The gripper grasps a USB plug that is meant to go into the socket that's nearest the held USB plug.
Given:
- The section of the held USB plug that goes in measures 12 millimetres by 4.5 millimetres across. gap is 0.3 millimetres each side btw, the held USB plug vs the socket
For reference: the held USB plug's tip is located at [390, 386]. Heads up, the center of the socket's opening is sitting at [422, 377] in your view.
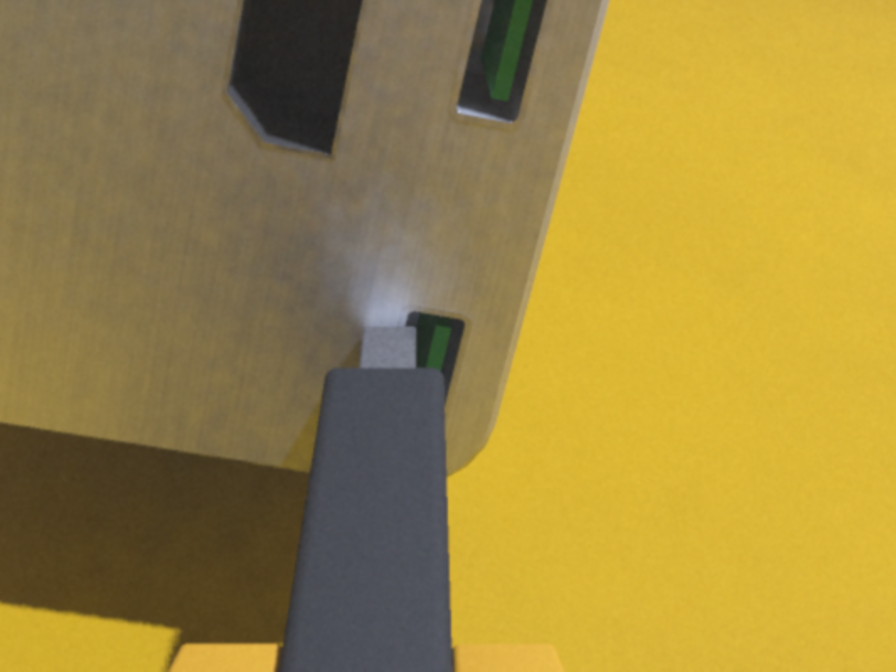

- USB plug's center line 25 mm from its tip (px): [378, 596]
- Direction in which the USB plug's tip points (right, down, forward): [0.00, -0.28, 0.96]
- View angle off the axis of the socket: 32.7°
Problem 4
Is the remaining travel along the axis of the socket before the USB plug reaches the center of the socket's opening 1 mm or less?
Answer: Yes
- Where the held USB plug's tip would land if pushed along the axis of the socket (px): [390, 384]
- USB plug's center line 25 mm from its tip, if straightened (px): [392, 602]
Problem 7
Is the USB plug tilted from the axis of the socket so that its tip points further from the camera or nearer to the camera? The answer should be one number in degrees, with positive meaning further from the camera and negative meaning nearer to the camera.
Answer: 1.1
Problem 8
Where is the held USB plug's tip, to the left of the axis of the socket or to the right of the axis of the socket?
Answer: Left
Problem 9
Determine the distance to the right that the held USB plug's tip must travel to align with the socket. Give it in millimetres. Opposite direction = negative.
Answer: 2.8
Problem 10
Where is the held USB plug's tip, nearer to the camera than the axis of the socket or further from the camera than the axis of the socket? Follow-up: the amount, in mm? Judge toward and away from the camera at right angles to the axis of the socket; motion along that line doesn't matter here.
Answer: Further, 0.6 mm
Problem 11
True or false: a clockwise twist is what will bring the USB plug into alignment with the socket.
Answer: True
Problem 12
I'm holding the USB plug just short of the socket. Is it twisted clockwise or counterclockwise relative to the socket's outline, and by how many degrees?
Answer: Counterclockwise, 12.1 degrees.
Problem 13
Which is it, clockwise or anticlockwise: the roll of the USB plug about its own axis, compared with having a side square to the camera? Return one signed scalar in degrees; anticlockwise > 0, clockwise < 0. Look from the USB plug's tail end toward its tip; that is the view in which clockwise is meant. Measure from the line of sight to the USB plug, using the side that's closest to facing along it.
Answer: 3.2
